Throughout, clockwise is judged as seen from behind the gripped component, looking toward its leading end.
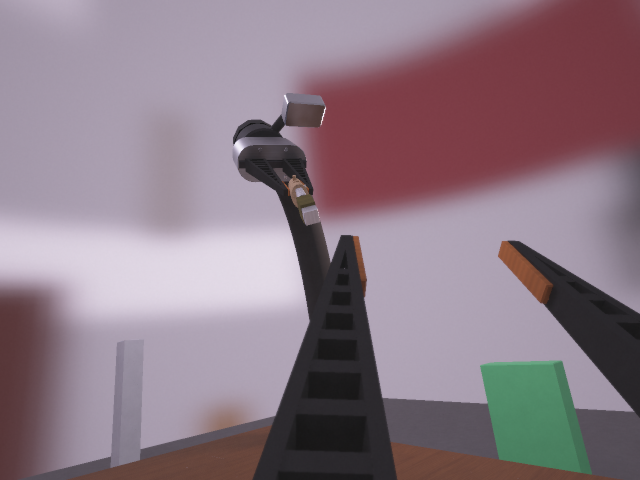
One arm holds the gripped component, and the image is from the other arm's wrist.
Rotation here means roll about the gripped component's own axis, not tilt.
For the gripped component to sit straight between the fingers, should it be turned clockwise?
No

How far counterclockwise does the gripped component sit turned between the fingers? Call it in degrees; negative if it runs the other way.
-15
